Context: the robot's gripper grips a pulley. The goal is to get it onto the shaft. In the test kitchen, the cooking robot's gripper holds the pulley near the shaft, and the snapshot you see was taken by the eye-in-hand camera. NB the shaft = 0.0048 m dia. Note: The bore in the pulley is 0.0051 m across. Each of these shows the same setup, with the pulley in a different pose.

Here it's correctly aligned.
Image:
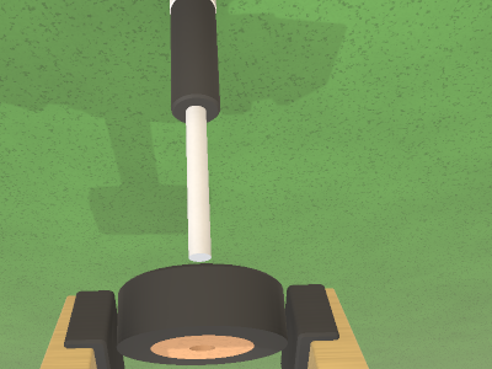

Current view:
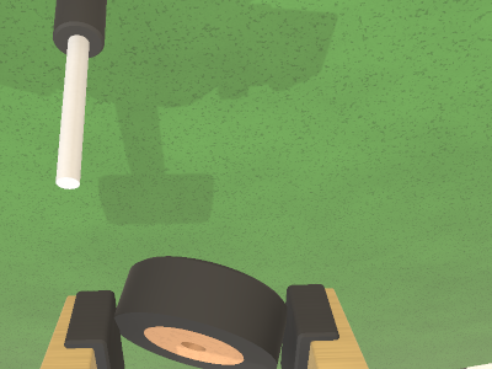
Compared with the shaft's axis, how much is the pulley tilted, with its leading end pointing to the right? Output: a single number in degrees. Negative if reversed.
17

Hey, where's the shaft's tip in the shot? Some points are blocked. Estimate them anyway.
(67, 183)

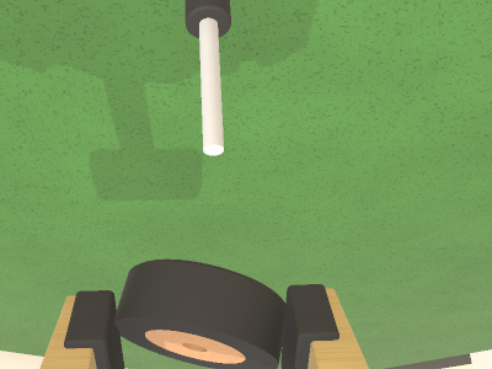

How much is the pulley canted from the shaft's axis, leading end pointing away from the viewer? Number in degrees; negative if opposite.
1

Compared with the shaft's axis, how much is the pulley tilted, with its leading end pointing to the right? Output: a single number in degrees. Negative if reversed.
15

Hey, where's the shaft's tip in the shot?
(213, 150)

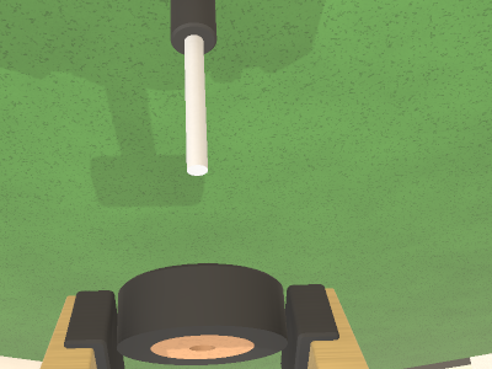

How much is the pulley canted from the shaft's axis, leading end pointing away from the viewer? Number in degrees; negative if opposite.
0

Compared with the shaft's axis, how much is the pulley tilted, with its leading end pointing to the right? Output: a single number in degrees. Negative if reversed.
0

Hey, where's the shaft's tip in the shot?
(197, 170)

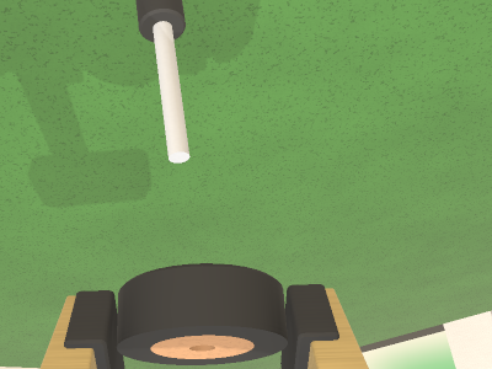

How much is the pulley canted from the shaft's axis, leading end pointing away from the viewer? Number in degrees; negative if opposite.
1

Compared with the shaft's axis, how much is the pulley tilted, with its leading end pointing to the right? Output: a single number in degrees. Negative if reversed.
6

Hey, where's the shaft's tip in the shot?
(179, 157)

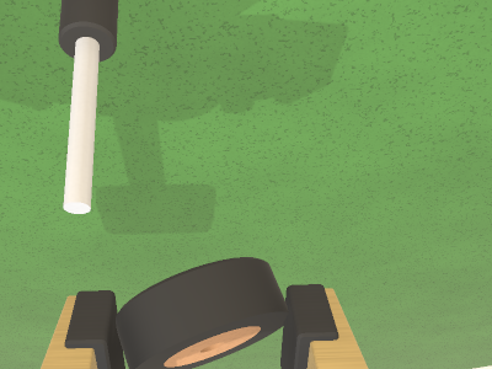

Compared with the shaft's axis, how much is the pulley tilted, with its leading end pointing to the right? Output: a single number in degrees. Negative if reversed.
-19

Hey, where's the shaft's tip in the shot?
(77, 208)

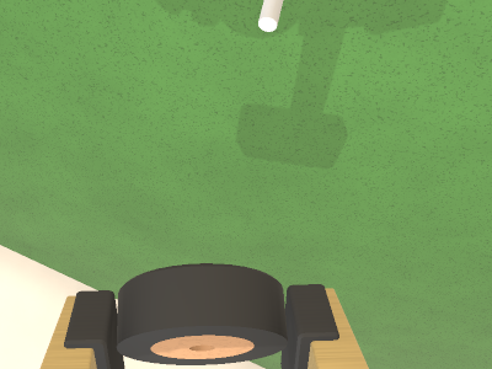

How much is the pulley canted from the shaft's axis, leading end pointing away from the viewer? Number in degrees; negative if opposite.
2

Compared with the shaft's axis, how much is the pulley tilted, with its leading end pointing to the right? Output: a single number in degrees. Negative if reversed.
-15

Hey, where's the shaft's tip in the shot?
(267, 24)
